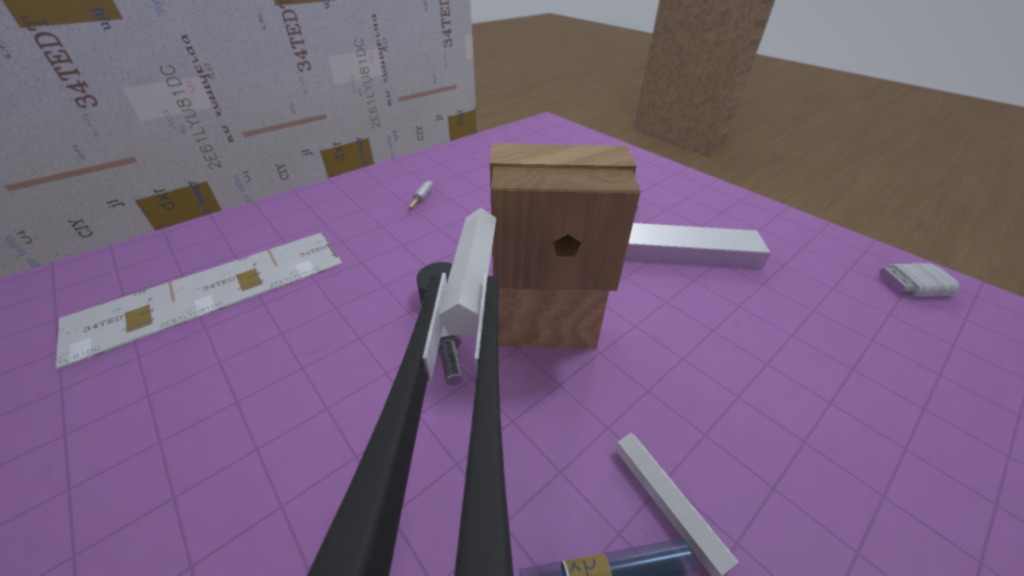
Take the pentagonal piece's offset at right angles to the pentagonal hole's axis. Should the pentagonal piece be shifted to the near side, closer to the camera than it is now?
No
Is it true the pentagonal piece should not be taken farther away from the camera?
No
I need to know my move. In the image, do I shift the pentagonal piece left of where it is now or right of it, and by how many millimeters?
Right of it, 36.8 mm
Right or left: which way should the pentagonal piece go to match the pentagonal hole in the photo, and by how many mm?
Right, 36.8 mm
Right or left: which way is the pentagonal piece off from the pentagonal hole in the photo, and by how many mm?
Left, 36.8 mm
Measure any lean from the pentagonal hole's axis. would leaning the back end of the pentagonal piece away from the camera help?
yes
